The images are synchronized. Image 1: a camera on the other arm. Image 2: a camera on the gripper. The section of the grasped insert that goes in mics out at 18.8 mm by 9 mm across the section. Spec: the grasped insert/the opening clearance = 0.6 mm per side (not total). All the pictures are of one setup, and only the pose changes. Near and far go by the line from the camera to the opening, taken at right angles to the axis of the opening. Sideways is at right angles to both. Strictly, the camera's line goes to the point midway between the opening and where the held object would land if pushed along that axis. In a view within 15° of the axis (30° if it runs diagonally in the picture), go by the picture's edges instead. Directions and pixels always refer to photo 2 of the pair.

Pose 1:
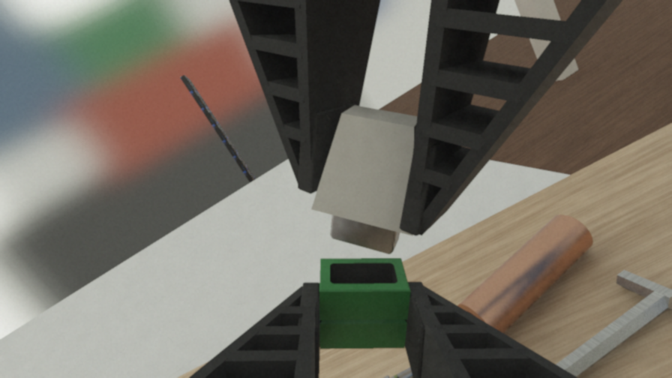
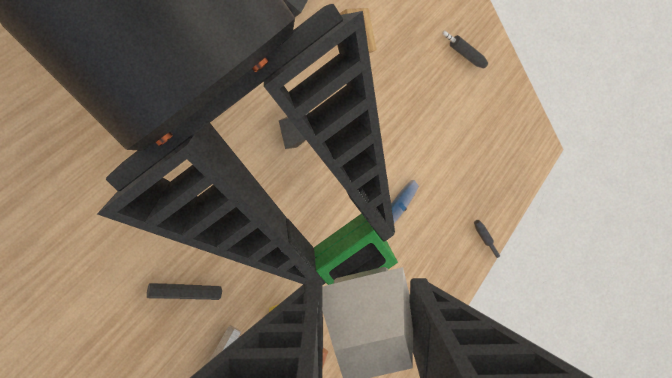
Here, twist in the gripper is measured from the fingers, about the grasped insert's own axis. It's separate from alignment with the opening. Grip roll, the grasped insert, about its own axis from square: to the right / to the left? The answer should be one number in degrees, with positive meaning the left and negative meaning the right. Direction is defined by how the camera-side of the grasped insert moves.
14.3
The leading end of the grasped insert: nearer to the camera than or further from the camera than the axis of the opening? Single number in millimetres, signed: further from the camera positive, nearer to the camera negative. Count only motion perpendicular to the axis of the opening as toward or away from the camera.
0
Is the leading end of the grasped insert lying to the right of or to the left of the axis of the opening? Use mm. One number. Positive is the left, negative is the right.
0
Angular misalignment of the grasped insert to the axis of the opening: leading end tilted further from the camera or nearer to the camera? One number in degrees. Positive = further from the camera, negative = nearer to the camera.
-1.8
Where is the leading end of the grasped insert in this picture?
[362, 283]

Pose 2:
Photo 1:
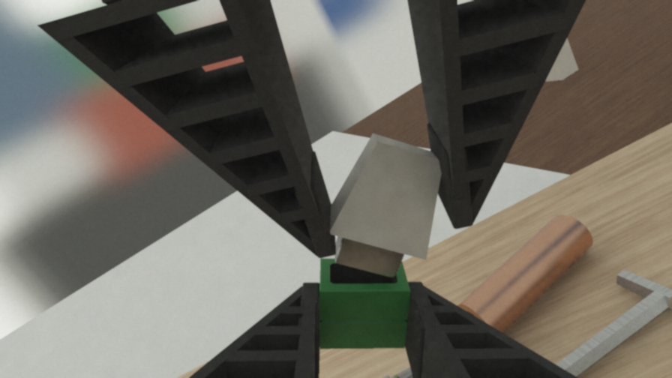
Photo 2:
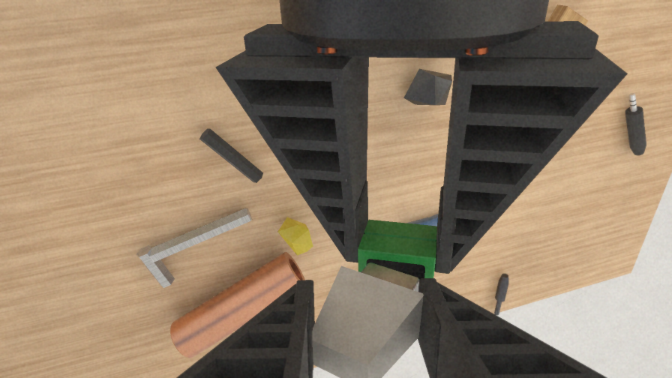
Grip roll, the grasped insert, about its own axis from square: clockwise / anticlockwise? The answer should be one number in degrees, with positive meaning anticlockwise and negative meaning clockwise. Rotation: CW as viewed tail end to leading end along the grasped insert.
3.9
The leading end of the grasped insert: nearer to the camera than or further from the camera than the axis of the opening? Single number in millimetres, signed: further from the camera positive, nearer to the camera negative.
-1
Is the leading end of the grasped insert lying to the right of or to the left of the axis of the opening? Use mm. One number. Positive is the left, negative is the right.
0
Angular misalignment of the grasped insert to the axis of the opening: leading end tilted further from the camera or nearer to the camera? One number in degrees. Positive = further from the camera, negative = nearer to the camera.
-8.7
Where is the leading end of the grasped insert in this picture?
[393, 279]

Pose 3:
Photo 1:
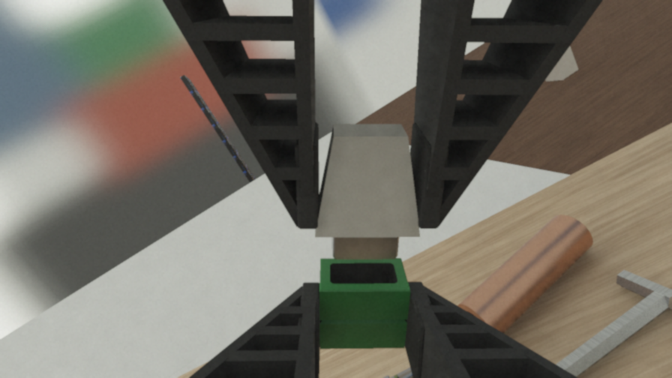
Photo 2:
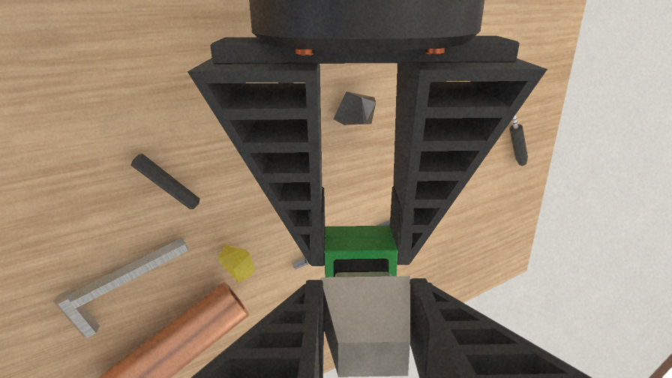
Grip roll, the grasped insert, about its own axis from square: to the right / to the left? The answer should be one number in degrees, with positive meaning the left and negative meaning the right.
0.0
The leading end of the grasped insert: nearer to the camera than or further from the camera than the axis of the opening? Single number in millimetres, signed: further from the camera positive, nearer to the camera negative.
0
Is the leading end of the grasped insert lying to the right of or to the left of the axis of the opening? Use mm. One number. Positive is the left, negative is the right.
0
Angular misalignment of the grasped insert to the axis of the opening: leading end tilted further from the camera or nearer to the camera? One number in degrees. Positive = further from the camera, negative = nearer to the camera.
0.0
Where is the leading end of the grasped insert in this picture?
[362, 283]

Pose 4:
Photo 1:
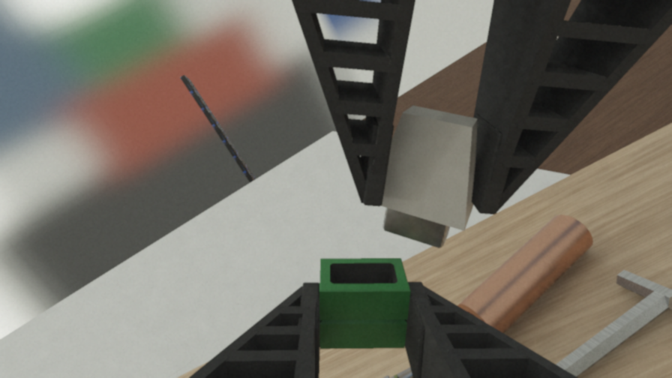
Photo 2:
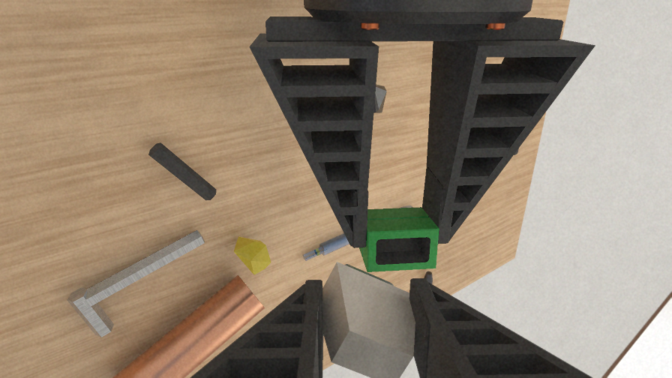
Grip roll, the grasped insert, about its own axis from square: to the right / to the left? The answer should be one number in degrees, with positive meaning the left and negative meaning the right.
-25.8
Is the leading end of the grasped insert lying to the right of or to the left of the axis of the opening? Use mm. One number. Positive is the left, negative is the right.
17
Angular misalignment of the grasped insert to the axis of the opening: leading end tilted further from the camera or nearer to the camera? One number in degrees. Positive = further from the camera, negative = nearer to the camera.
2.2
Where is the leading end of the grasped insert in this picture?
[363, 283]

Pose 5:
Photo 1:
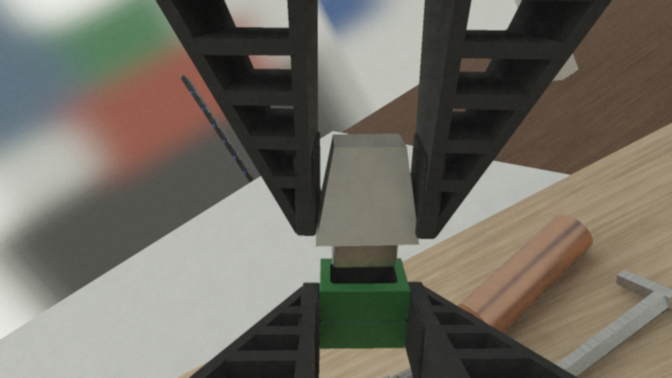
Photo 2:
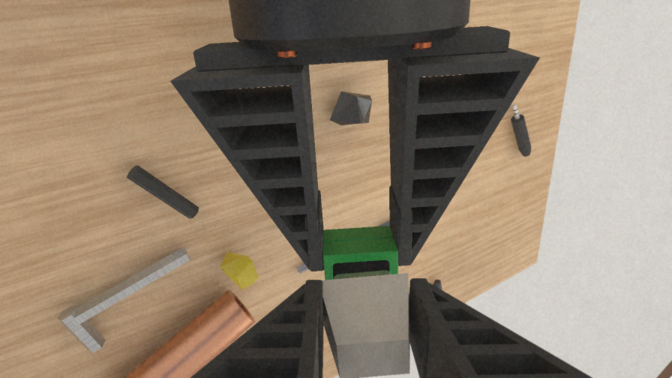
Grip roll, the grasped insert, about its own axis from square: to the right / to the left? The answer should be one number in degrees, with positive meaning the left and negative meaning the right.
4.6
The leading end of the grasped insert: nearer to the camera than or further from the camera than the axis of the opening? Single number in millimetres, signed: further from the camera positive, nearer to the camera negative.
1
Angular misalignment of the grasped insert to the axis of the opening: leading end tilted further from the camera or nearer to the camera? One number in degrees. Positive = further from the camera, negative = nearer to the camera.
0.0
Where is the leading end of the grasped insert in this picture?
[362, 283]

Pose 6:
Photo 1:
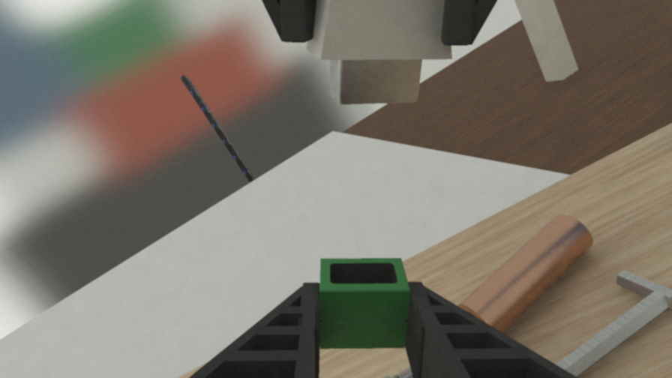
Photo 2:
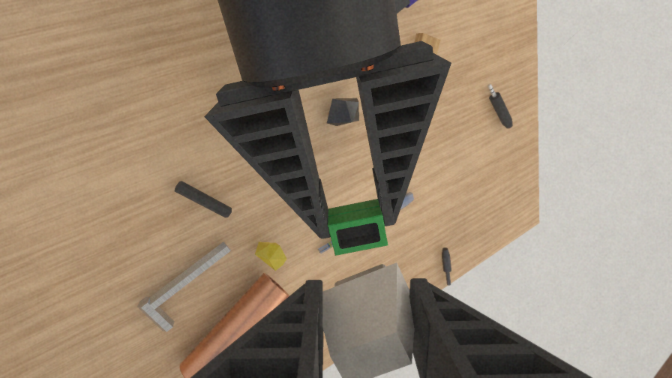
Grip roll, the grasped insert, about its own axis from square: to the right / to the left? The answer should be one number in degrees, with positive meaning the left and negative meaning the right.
24.2
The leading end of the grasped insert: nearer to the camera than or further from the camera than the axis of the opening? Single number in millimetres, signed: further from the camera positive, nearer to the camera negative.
-8
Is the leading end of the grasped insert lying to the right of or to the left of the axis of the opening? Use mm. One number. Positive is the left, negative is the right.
0
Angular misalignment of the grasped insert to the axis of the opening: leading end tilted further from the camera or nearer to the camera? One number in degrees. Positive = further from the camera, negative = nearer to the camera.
-0.1
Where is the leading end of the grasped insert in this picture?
[363, 283]
